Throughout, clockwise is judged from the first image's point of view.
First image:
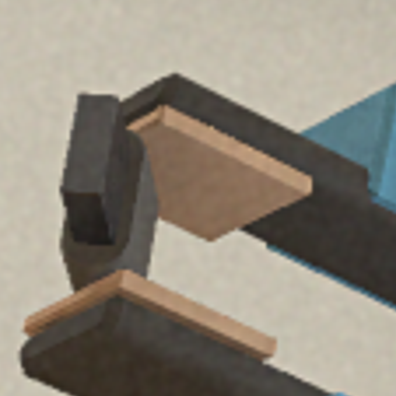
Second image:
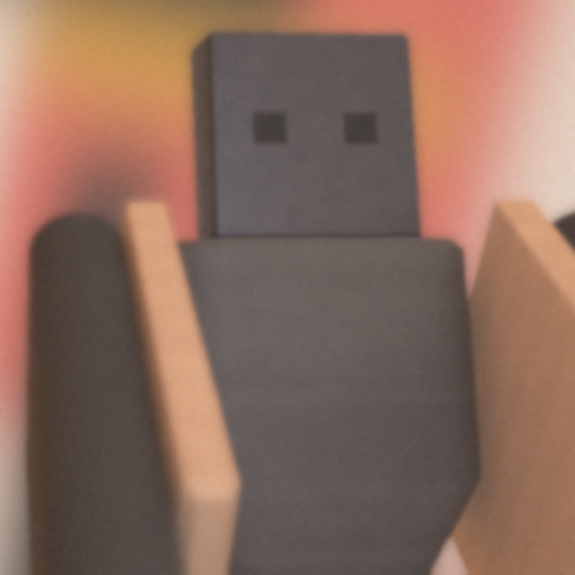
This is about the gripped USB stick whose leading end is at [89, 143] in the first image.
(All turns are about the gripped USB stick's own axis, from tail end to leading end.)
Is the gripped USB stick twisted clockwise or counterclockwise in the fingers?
Counterclockwise
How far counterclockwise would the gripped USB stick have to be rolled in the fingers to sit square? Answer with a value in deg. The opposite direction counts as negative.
-4.3
